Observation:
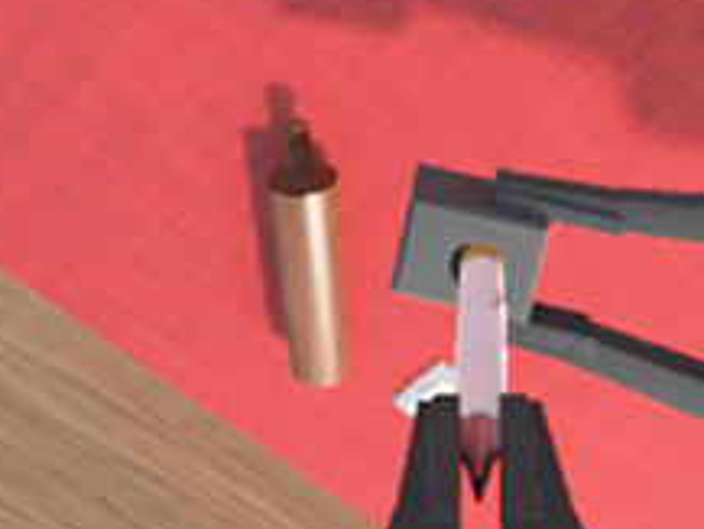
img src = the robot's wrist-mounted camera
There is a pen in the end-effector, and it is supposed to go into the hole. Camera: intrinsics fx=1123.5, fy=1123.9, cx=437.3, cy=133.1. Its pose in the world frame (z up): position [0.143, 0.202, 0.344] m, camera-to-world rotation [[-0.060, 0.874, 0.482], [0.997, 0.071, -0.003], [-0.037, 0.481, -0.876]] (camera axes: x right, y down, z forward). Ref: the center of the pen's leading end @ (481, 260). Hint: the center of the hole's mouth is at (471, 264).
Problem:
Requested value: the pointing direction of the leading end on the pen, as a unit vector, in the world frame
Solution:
[0.25, 0.02, -0.97]
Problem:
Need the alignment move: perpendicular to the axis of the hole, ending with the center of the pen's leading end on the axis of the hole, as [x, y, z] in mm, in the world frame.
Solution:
[4.6, -1.9, 1.6]
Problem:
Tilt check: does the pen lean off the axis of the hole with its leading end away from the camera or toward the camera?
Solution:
Toward
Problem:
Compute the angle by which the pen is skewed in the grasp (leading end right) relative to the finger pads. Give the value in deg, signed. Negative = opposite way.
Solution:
2
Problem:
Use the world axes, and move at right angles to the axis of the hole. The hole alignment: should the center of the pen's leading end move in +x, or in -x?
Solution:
+x
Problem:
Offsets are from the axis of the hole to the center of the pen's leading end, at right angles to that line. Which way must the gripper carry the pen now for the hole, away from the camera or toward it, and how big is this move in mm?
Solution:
Away from the camera, 4.5 mm.
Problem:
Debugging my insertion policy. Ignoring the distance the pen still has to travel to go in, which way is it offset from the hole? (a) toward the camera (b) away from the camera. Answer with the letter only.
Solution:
a
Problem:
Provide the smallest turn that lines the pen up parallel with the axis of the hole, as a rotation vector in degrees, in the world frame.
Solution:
[-1, -5, 0]
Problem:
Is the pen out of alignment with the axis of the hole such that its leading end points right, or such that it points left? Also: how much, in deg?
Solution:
Right, 2°
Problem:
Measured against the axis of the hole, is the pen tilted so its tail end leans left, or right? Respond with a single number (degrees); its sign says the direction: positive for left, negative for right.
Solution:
2
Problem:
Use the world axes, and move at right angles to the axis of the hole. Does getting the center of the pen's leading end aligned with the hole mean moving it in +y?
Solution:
No
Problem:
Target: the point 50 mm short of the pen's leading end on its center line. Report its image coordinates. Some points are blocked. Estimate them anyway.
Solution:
(480, 353)
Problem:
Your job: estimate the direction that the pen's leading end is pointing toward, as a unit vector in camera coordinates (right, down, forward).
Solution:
[0.04, -0.24, 0.97]
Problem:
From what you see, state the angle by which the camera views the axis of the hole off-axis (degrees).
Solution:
16°
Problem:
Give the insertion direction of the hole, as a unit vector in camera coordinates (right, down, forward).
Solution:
[0.01, -0.16, 0.99]
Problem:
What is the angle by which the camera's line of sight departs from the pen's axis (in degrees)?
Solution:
21°
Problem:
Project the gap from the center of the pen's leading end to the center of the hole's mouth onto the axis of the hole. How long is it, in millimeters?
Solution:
Hard to tell at this size: probably 0 to 21 mm. A closer look would help.
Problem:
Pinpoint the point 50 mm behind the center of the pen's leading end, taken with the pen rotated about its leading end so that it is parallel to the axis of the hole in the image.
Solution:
(488, 332)
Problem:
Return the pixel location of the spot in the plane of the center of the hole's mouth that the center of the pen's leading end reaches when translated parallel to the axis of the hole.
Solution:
(480, 246)
